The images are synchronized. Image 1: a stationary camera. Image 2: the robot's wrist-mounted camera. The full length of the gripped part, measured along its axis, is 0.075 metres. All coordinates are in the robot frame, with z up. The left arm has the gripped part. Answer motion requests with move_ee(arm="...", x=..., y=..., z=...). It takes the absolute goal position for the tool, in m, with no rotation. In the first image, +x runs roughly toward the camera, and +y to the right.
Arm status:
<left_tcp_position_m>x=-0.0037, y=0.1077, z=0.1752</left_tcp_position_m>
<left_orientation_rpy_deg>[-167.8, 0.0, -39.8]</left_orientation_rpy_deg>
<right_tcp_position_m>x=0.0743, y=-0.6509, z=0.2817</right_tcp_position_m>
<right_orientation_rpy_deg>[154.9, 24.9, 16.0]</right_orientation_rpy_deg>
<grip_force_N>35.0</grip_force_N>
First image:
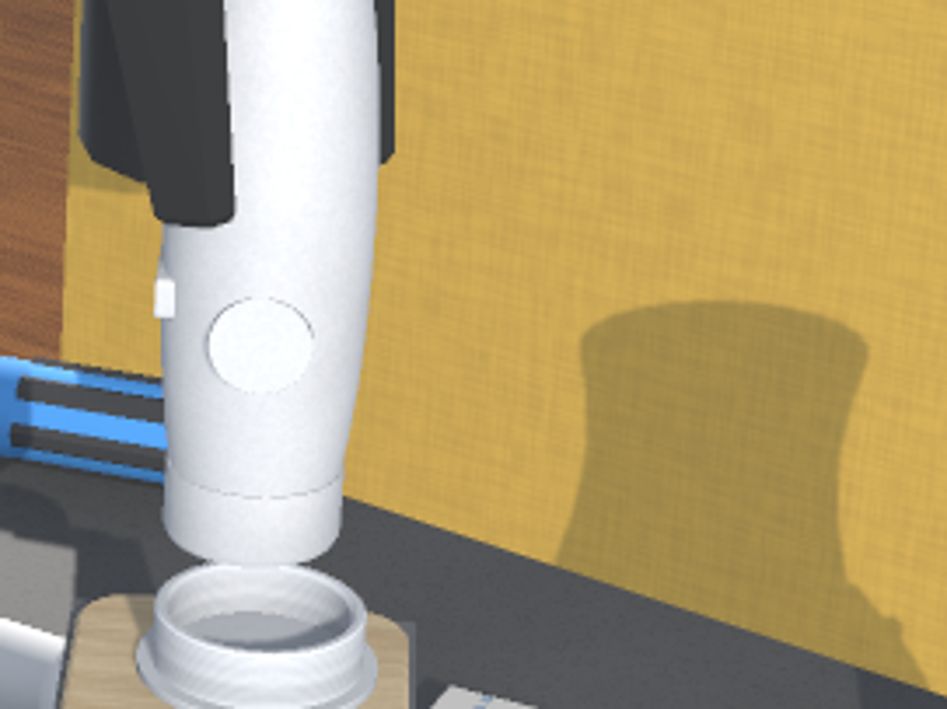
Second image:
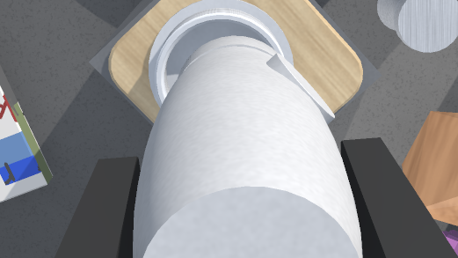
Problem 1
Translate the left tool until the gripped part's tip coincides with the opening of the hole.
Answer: move_ee(arm="left", x=-0.0055, y=0.1096, z=0.1635)

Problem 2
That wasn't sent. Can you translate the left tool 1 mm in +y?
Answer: move_ee(arm="left", x=-0.0037, y=0.1087, z=0.1752)
